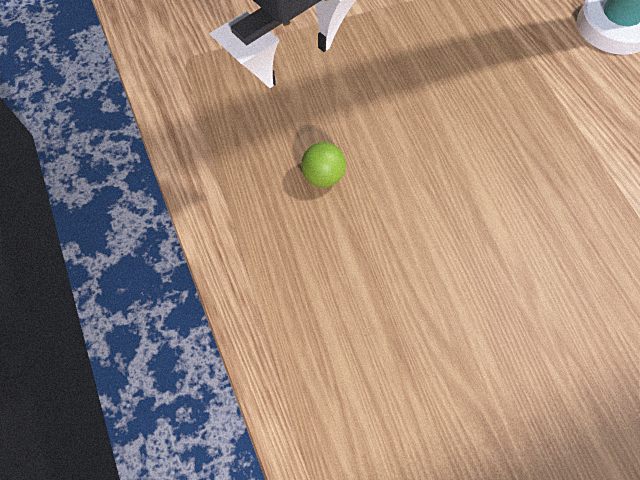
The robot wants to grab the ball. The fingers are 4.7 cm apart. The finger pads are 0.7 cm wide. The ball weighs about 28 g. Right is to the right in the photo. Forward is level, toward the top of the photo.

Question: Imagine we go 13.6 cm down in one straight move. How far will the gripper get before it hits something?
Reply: About 12.0 cm
